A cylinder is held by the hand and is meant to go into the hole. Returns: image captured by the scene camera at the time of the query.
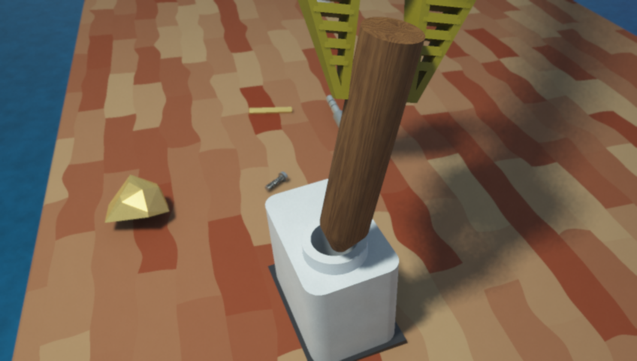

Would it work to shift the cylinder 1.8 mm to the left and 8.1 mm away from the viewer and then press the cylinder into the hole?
No. Swing the cylinder's back end 12 deg to the left and 2 deg toward the viewer, pivoting on its tip. Then make that move, and push it straight in.
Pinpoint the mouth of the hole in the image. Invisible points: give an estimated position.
(334, 237)
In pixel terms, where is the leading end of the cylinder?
(339, 246)
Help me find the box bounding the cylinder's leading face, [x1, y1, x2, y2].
[330, 240, 347, 252]
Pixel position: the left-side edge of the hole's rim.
(310, 238)
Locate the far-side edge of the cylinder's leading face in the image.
(338, 240)
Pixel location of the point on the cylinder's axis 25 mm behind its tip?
(349, 203)
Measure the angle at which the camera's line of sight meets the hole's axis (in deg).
44
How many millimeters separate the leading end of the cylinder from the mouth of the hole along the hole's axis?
3.0 mm
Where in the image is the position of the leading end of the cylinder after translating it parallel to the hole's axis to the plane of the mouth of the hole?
(339, 250)
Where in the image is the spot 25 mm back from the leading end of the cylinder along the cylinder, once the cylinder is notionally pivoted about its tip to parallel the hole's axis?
(337, 205)
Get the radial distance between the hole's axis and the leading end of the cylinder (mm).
8.3
